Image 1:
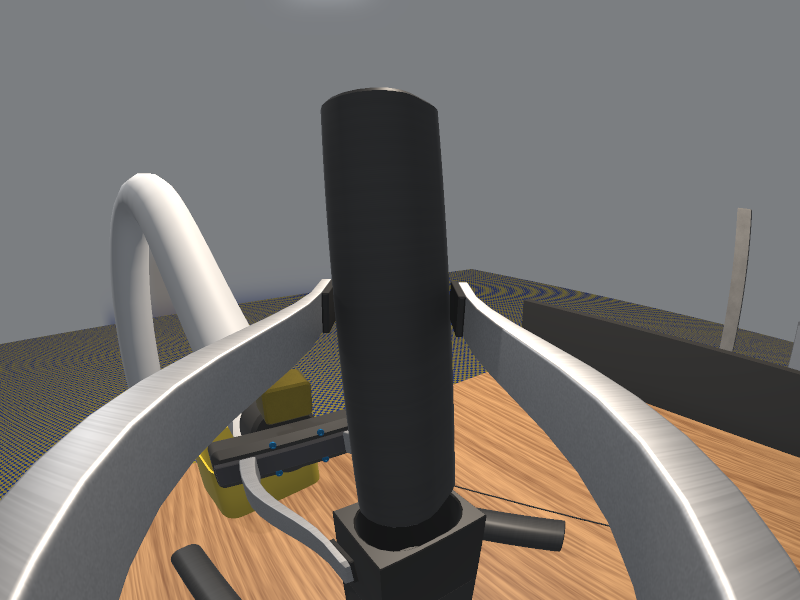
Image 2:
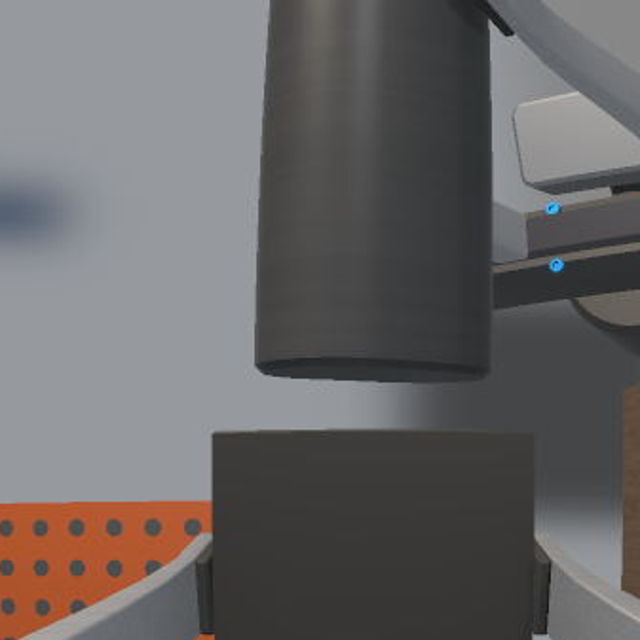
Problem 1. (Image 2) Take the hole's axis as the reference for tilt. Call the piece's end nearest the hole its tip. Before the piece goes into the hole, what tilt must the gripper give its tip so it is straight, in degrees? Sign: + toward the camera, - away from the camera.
+5.2°
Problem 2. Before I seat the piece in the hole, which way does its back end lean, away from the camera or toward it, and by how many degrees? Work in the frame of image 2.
Toward the camera, by 5.2 degrees.
